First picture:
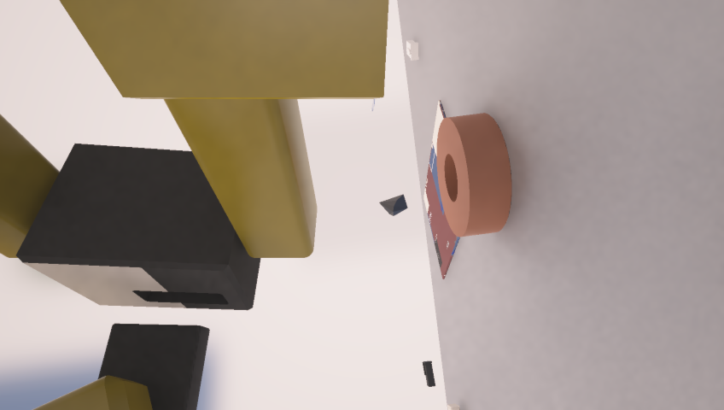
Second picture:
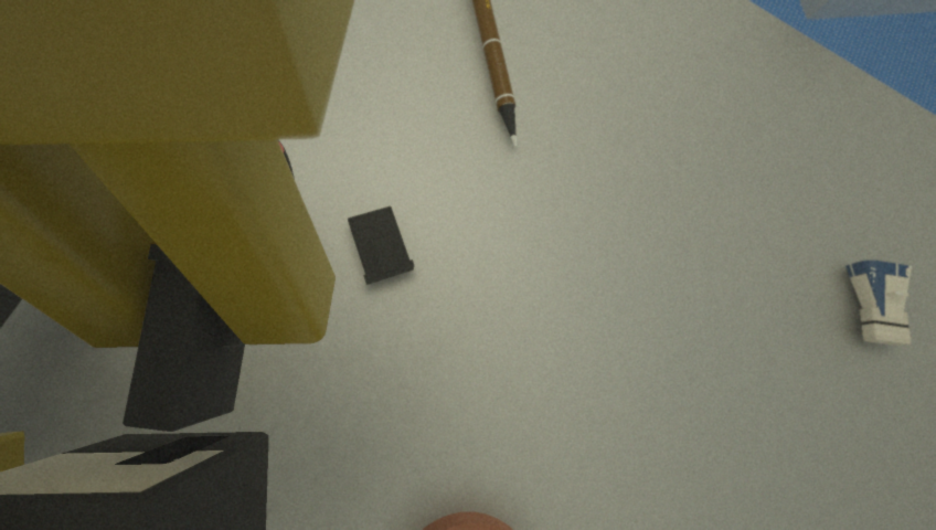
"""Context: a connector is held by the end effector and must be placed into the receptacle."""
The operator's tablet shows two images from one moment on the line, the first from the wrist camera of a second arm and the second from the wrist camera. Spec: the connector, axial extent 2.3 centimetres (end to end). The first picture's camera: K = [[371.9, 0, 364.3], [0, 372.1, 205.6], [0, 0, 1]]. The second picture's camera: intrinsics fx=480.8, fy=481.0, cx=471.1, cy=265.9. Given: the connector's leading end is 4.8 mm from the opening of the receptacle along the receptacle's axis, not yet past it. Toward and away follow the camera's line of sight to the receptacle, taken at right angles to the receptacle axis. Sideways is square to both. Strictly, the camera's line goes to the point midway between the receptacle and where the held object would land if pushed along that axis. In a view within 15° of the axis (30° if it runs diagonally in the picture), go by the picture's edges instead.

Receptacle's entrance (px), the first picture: (182, 297)
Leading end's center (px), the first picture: (163, 325)
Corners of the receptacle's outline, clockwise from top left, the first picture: (130, 290), (221, 293), (229, 304), (146, 301)
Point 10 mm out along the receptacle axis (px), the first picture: (168, 353)
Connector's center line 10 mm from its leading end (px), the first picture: (151, 384)
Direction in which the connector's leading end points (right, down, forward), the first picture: [0.01, -0.92, 0.39]
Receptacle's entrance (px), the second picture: (177, 448)
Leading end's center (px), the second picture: (183, 418)
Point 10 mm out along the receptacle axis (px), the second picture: (181, 377)
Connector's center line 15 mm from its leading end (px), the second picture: (204, 310)
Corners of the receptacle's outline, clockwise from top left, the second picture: (111, 465), (185, 436), (230, 435), (167, 464)
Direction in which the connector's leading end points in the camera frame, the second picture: [-0.11, 0.98, -0.13]
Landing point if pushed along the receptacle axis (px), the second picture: (181, 454)
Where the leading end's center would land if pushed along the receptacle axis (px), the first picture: (170, 300)
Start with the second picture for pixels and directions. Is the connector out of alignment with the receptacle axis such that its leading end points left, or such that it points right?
Left
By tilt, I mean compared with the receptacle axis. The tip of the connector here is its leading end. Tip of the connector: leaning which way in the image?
Left
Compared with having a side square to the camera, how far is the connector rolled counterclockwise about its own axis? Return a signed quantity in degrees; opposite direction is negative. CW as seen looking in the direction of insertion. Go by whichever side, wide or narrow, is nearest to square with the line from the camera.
-29
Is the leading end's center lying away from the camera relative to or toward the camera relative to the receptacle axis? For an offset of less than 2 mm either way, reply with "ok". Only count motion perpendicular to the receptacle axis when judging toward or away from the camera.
Toward
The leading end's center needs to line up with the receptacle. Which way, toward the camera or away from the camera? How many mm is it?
Away, 3.9 mm
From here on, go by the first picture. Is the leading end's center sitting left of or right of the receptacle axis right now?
Left
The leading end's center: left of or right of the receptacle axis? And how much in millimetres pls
Left, 2.0 mm
